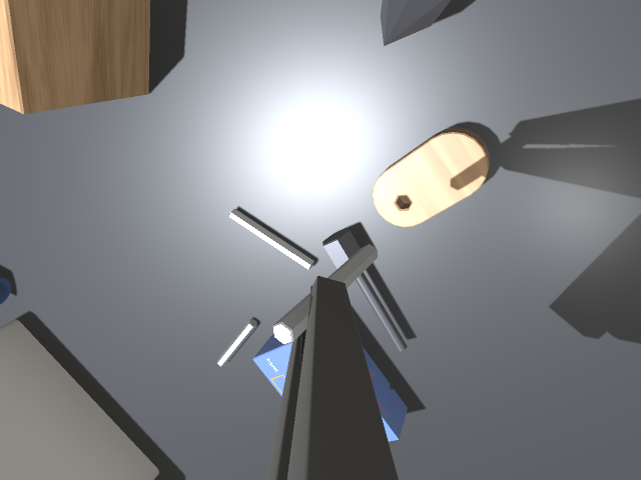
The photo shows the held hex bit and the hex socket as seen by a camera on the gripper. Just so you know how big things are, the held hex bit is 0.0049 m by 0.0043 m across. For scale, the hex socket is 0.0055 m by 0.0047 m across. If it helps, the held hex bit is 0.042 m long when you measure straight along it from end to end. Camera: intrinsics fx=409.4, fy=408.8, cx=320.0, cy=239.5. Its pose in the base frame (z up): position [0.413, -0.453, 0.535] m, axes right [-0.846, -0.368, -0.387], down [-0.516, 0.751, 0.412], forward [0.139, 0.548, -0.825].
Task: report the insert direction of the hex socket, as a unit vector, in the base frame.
[0.00, 0.00, -1.00]

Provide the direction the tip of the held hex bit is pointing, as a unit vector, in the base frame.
[-0.12, 0.01, -0.99]

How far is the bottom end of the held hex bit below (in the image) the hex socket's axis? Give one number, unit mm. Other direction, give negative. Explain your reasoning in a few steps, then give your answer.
Tip at (370, 252), hex socket at (403, 202)
Gap along the axis ≈ 37.5 mm
Pushed straight in, it lands at (401, 204)
Its miss has a component of 1.5 px down in the image
Scale that way ≈ 2.76 px/mm
Offset = 1.5 / 2.76 = 0.5 mm
So: 0.5

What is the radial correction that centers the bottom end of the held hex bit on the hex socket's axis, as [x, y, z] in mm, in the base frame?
[-0.2, -0.7, 0.0]

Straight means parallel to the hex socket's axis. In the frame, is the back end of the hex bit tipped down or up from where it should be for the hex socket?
up

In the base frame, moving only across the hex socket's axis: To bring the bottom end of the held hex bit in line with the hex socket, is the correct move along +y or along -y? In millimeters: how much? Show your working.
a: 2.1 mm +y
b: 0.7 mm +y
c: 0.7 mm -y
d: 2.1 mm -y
Move right ≈ 0.5 mm, along [-0.92, -0.40, 0.00]
Move down in the image ≈ -0.5 mm, along [-0.40, 0.92, 0.00]
y: 0.5 × -0.4 + -0.5 × 0.92 = -0.7 mm
So: c

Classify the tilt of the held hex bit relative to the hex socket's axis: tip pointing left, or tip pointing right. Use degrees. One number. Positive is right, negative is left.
6

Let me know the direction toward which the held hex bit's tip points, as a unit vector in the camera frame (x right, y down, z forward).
[0.48, -0.34, 0.81]
